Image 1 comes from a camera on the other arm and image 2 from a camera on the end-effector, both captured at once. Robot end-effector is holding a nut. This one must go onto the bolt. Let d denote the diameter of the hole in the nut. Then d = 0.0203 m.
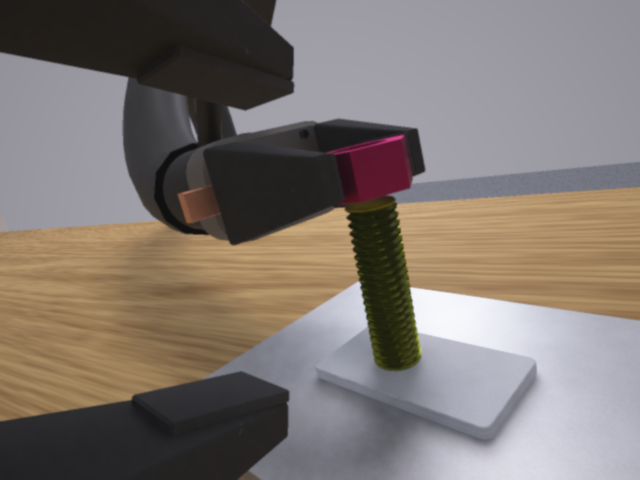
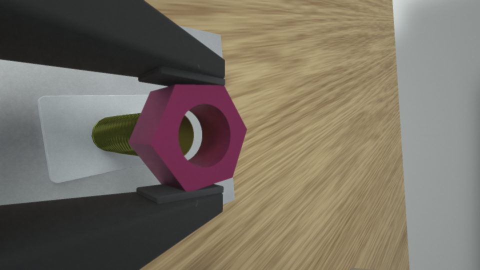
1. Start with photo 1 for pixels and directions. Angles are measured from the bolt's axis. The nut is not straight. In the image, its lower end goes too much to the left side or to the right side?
right
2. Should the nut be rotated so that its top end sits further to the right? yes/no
yes
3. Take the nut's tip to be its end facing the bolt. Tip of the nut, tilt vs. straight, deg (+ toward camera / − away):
1.8°
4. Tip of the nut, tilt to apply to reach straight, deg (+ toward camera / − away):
-1.8°
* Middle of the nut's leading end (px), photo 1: [368, 192]
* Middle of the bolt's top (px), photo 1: [369, 201]
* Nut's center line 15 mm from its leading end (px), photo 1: [359, 152]
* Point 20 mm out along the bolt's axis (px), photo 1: [360, 148]
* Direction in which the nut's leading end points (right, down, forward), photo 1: [0.23, 0.95, 0.23]
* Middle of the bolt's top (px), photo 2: [174, 135]
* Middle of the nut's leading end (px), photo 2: [179, 135]
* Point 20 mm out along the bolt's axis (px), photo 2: [207, 135]
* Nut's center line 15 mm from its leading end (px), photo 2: [203, 135]
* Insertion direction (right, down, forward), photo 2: [-0.72, -0.01, 0.69]
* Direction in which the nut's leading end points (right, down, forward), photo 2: [-0.69, -0.01, 0.72]
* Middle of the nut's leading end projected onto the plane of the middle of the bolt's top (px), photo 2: [174, 135]
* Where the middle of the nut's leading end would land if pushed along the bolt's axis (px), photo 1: [369, 201]
